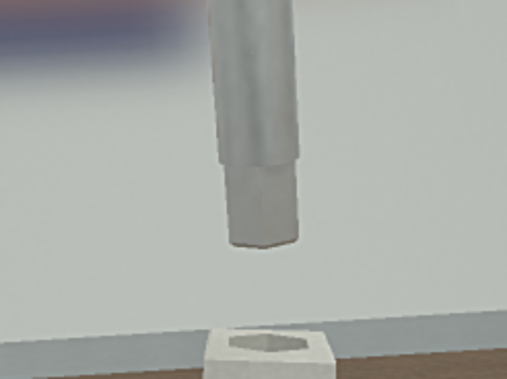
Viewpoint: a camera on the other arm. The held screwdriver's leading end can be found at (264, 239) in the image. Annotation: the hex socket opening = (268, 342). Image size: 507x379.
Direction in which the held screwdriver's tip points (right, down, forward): [0.08, 0.95, 0.30]

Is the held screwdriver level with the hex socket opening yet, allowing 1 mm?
No
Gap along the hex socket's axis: 11 mm
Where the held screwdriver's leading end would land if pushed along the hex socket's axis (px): (261, 326)
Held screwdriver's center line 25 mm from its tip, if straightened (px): (269, 29)
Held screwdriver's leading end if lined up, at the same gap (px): (270, 248)

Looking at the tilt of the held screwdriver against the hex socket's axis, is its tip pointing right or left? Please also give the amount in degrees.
Right, 5°

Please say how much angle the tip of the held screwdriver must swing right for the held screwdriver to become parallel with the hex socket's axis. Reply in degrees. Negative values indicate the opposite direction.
-5

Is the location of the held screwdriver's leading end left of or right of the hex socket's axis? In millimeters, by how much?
Left, 1 mm

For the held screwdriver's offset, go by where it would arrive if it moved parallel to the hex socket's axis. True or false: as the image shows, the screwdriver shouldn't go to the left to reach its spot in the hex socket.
True

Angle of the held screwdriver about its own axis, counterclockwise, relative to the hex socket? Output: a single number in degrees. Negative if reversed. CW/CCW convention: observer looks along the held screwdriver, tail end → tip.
0

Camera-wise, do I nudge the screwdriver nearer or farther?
nearer

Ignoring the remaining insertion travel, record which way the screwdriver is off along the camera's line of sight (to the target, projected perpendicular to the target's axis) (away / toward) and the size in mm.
Away, 9 mm

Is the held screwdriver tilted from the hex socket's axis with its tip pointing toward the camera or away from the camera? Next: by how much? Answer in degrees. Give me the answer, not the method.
Away, 10°
